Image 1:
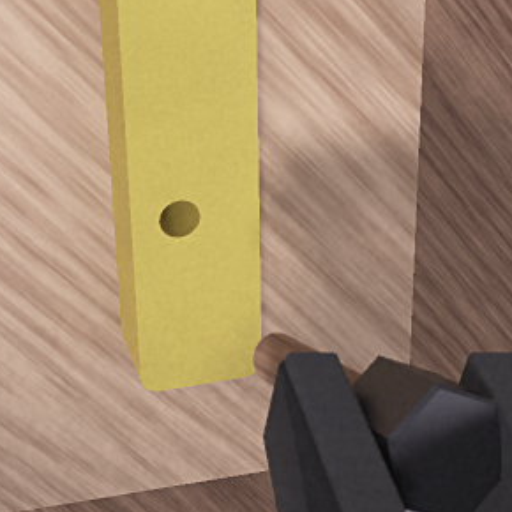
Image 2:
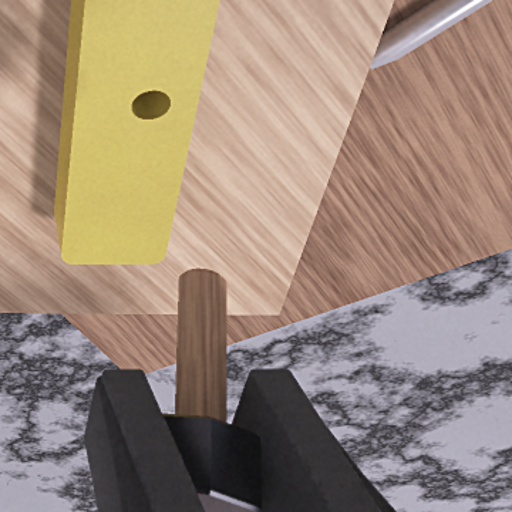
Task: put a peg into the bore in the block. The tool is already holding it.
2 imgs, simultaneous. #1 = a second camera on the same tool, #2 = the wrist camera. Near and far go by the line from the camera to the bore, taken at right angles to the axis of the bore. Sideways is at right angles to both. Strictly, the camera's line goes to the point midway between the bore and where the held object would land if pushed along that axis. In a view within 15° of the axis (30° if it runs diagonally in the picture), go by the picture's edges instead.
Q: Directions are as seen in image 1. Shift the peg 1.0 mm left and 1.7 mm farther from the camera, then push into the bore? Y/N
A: No. Tilt the peg's rear end 17.8° left and 11.0° farther from the camera, pivoting on its tip. Then make that move, and push it straight in.
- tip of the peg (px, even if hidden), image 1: [271, 355]
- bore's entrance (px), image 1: [179, 219]
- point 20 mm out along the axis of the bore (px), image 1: [216, 279]
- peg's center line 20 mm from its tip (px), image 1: [360, 405]
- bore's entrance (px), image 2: [150, 105]
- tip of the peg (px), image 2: [202, 275]
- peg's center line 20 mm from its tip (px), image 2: [200, 394]
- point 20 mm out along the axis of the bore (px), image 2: [173, 172]
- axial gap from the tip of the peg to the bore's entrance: 42.8 mm
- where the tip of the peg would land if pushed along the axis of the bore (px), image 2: [148, 112]
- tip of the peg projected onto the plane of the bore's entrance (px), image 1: [180, 209]
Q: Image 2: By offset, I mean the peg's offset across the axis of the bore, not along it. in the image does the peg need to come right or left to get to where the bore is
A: right
